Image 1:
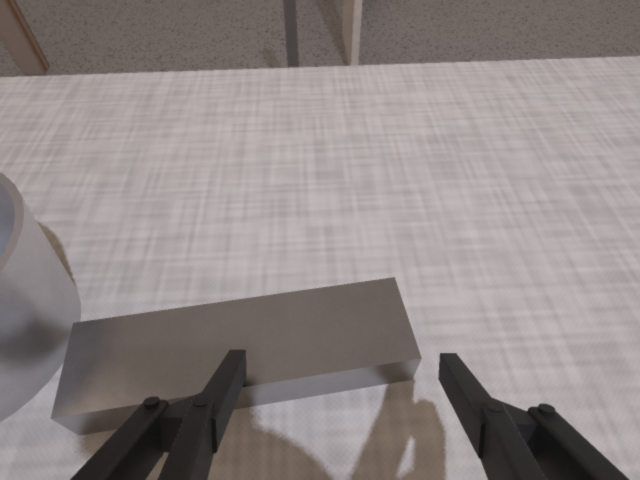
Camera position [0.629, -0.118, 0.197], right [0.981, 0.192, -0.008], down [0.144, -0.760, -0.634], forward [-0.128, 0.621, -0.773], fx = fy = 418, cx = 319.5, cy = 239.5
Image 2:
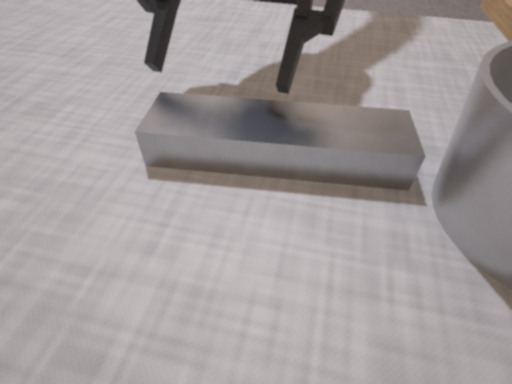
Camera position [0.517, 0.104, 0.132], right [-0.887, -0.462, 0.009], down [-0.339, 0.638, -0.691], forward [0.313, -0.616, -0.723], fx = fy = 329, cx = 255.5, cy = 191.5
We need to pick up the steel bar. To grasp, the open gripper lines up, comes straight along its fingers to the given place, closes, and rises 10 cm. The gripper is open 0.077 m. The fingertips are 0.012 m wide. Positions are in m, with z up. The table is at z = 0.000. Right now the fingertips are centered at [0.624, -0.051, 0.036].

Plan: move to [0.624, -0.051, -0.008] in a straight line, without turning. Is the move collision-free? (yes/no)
no
